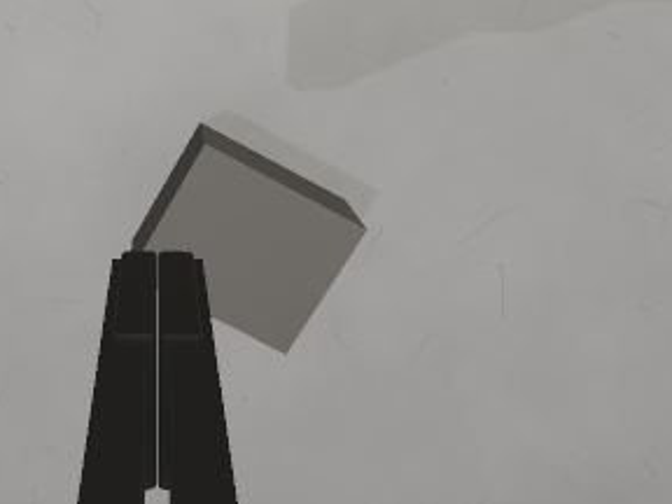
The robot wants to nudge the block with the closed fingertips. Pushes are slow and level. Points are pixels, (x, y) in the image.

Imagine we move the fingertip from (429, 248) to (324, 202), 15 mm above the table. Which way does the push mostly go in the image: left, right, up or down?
left

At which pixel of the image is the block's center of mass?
(241, 235)

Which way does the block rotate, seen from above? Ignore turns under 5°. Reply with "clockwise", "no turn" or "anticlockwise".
anticlockwise
